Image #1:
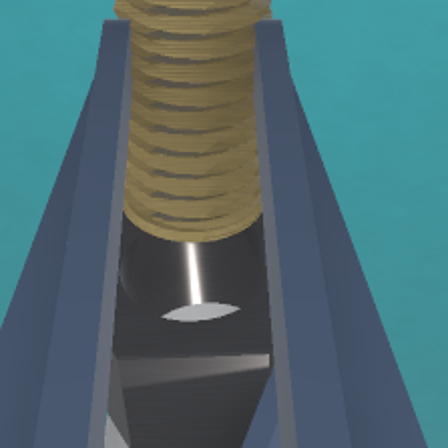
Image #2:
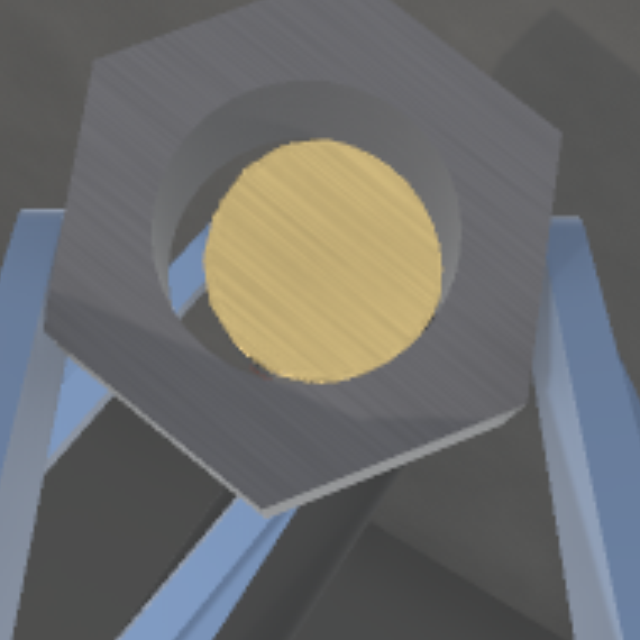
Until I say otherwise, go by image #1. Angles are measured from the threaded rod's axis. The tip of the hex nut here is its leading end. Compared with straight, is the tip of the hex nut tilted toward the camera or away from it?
The tip is tilted 4° toward the camera.

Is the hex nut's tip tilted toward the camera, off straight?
Yes.

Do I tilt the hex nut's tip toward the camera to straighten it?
No.

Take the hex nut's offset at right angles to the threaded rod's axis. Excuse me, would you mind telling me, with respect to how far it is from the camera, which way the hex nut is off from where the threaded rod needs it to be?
Too near the camera

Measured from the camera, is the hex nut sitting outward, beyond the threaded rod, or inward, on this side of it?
Inward

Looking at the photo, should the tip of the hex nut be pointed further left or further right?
It should be pointed further right.
